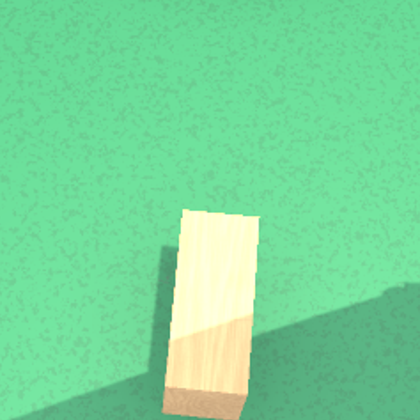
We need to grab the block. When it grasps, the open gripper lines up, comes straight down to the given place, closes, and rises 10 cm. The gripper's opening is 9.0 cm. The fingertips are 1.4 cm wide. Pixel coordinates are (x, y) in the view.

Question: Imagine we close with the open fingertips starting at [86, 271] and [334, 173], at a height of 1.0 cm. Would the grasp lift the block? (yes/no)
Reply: no
